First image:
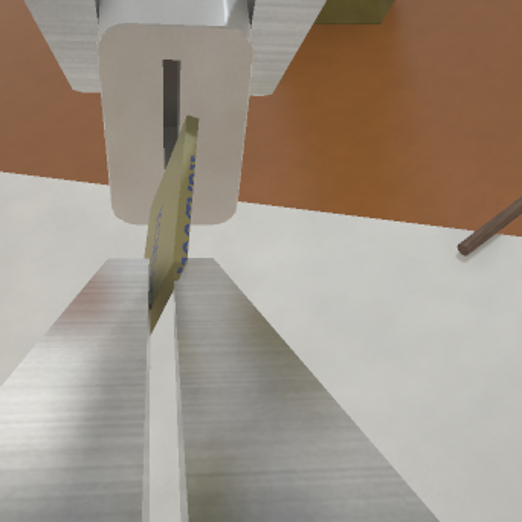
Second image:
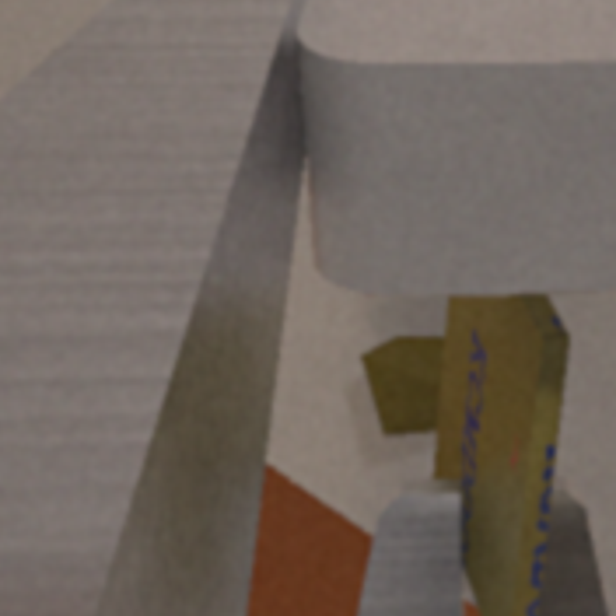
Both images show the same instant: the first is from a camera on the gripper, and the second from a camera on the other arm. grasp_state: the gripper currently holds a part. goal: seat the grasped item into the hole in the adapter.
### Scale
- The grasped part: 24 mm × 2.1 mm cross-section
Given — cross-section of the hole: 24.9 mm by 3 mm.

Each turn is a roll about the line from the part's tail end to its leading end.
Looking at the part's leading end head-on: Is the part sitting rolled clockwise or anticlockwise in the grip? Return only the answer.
anticlockwise
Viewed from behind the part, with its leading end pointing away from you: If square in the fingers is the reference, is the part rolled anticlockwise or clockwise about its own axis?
clockwise
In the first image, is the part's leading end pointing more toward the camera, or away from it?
away
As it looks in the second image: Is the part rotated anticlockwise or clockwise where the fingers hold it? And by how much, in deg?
anticlockwise, 16 degrees
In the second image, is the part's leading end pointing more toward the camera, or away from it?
toward
